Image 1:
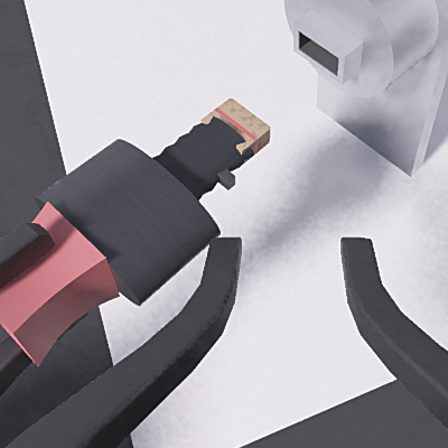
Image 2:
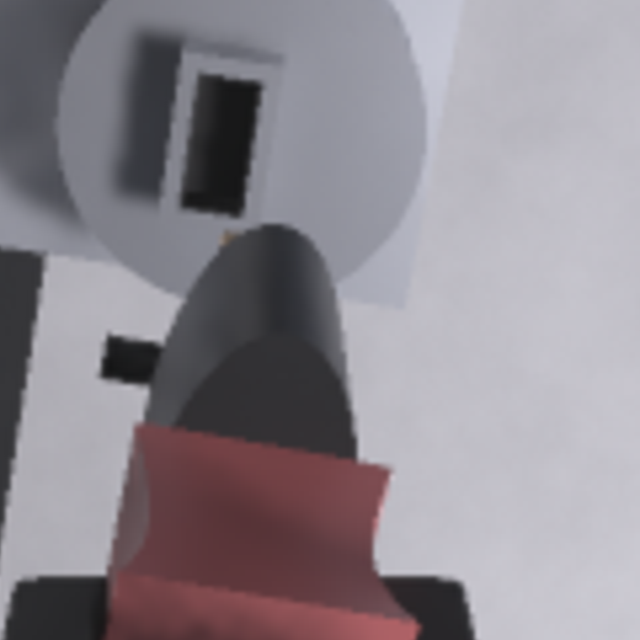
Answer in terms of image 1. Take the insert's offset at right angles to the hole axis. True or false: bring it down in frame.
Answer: False
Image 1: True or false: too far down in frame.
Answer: True
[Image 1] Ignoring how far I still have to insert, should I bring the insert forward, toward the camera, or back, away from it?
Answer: I should bring it back.
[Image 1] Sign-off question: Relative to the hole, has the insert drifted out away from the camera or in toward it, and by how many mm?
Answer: In toward the camera, 7.6 mm
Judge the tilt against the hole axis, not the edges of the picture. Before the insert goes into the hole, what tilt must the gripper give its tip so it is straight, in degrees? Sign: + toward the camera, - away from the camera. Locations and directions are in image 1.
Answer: +4°
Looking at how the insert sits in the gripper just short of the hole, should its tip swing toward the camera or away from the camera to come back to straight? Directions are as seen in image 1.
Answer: Its tip should swing 4° toward the camera.
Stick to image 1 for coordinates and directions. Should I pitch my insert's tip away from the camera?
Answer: No.
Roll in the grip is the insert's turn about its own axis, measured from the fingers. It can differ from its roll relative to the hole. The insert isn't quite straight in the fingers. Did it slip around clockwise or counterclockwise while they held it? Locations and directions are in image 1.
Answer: It slipped around clockwise, 11 degrees.
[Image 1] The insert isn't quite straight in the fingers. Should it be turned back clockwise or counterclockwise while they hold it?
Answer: It should be turned back counterclockwise, 11 degrees.
